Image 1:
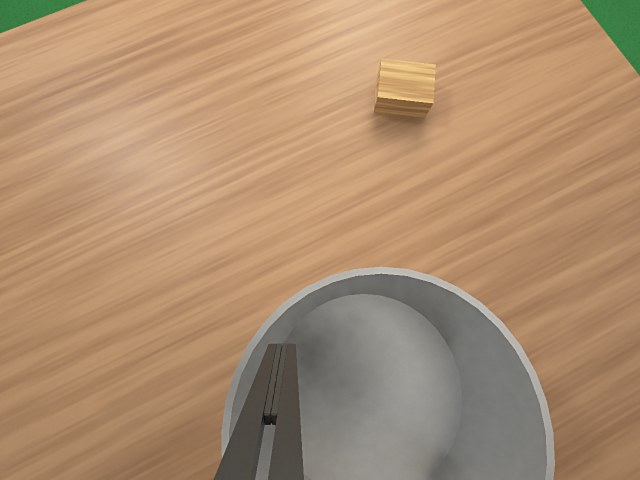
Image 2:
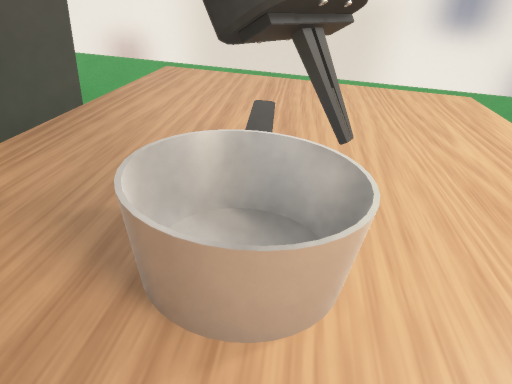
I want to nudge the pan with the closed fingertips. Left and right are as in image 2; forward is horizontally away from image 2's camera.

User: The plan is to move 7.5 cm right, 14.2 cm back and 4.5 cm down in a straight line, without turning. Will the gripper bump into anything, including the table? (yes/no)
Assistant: no
